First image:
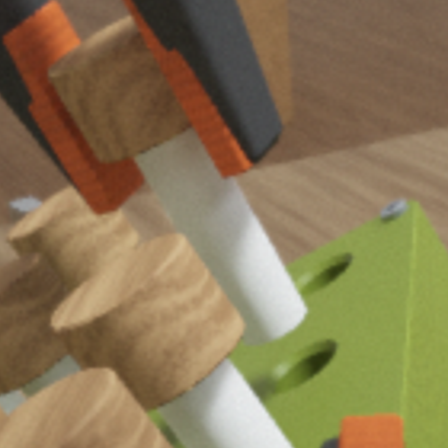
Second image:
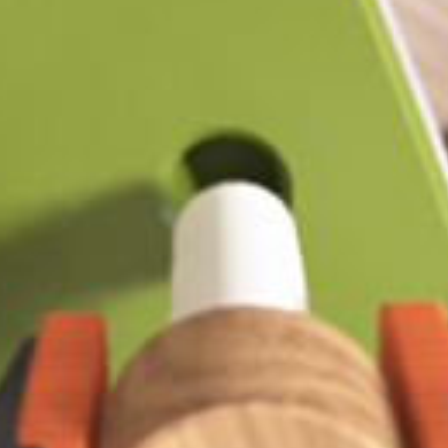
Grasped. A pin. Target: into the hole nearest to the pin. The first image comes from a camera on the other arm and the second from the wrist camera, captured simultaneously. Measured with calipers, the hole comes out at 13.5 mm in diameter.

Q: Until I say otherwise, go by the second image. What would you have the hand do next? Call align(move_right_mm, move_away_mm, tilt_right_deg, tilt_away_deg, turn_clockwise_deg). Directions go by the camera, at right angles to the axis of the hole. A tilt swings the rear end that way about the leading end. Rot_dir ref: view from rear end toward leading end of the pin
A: align(-2.3, -1.2, -6, 1, 0)
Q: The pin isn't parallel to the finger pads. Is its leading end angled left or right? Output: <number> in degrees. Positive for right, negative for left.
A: 0
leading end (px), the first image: x=273, y=324
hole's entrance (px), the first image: x=300, y=366
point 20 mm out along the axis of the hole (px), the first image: x=243, y=282
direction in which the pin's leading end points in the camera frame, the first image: [0.43, 0.78, 0.46]
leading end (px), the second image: x=233, y=239
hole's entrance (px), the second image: x=224, y=192
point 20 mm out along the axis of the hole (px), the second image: x=208, y=257
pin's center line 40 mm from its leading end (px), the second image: x=246, y=422
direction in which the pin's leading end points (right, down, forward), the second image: [0.02, -0.40, 0.91]
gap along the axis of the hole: 10.9 mm
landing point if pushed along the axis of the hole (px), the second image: x=241, y=206
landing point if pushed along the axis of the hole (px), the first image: x=304, y=369
